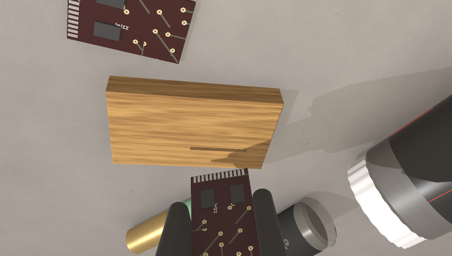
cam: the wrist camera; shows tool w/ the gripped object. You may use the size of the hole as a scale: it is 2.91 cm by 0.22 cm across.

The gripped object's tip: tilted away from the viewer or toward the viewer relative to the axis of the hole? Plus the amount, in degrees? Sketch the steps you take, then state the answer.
If it were straight, the gripped object would be seen about 52° from end-on
It's seen about 52° from end-on
Its rear end leans 52 - 52 = 0°
Answer: 0°
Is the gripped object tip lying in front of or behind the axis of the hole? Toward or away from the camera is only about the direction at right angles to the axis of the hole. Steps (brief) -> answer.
Tip at (219, 173), hole at (218, 149)
Gap along the axis ≈ 11.9 mm
Pushed straight in, it lands at (217, 155)
Its miss has a component of 5.3 px away from the viewer
Scale that way ≈ 1.28 px/mm
Offset = 5.3 / 1.28 = 4.1 mm
Answer: Behind
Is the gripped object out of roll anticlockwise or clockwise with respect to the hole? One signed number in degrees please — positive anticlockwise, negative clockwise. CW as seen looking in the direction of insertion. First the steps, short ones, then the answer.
Across its tip, its midline runs from (191, 177) to (247, 168)
Matched to the hole, that would run from (190, 172) to (247, 174)
So it's rolled about 18° anticlockwise
Answer: 18
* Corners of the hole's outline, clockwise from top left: (190, 146), (246, 149), (246, 152), (190, 149)
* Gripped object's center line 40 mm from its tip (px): (225, 249)
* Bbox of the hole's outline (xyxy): [190, 146, 246, 152]
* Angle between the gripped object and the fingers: 28°
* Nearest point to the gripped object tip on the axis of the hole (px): (220, 167)
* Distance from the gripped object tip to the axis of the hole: 4.2 mm
